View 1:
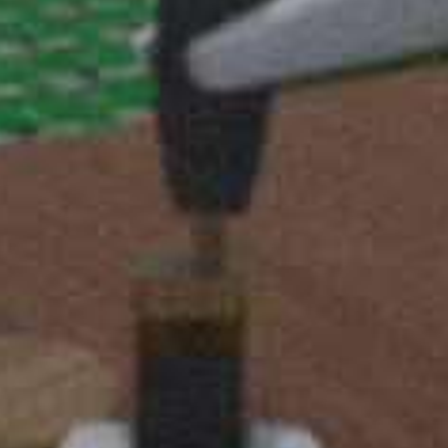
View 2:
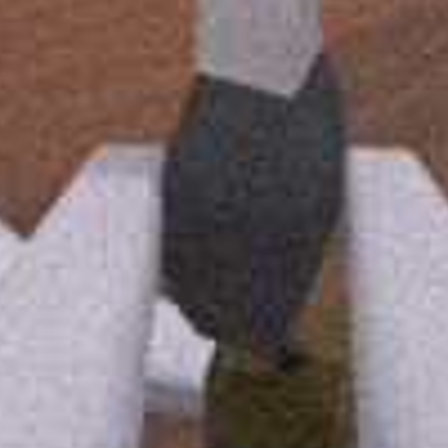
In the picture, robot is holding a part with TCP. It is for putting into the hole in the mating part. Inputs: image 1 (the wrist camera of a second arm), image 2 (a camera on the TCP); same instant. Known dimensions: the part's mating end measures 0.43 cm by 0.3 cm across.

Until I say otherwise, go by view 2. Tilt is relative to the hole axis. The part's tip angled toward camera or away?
away
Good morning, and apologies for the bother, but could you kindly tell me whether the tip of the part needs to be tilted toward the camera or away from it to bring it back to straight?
Toward
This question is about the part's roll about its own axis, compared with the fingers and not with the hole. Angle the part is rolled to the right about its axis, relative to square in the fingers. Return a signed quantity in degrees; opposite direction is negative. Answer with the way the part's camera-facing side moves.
-20
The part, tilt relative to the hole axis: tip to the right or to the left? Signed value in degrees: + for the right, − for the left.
0
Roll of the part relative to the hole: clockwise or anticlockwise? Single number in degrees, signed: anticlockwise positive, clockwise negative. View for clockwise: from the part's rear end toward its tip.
-3
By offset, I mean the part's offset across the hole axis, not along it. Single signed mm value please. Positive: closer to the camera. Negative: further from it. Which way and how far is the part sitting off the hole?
1.1
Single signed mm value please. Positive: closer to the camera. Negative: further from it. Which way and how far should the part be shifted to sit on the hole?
-1.1
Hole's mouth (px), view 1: (189, 264)
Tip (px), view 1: (209, 267)
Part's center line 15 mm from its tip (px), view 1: (214, 114)
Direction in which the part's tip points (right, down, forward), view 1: [-0.03, 1.00, 0.04]
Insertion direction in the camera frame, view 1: [0.00, 1.00, 0.05]
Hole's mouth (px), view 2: (283, 351)
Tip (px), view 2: (250, 359)
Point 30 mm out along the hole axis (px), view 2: (292, 110)
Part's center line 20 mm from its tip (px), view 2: (253, 211)
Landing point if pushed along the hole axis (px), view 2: (250, 360)
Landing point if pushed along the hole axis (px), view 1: (209, 270)
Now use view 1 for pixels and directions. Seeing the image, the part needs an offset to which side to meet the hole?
The left
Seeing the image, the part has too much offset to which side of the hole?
The right
